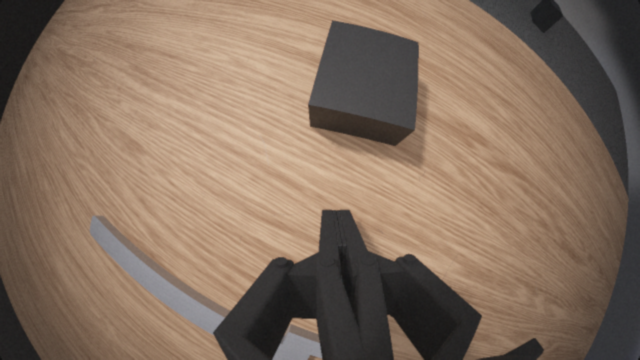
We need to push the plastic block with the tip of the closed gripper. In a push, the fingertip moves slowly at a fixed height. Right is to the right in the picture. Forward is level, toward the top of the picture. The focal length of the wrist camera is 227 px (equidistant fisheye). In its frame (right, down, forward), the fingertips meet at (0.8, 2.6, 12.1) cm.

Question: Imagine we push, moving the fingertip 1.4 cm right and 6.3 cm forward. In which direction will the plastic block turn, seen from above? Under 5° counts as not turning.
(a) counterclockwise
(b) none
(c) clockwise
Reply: b

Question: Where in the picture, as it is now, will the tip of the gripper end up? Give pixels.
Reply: (357, 118)

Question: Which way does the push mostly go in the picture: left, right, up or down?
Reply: up

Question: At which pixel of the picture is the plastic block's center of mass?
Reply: (365, 81)
